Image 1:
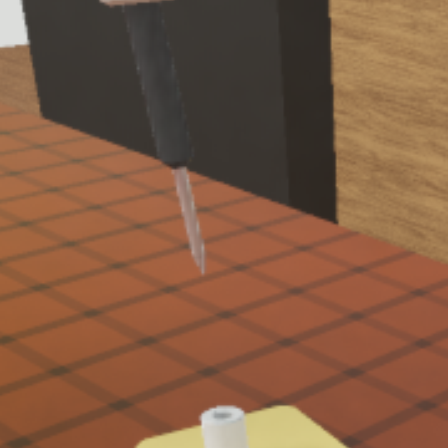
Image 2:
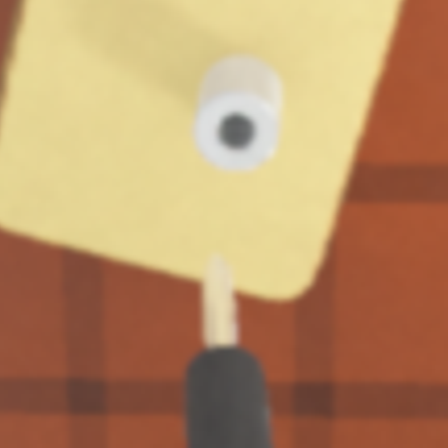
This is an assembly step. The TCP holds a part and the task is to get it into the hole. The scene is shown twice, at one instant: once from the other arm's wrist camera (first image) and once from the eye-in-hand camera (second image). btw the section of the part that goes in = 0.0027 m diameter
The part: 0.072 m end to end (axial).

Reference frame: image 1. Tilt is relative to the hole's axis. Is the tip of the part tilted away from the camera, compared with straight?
Yes
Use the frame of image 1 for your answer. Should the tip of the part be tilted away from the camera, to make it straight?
No
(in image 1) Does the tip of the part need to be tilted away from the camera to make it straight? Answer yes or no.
no
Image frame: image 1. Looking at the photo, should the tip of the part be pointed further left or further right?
It should be pointed further left.
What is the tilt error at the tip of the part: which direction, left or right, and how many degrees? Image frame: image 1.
Right, 5°
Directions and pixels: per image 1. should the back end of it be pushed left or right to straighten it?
right
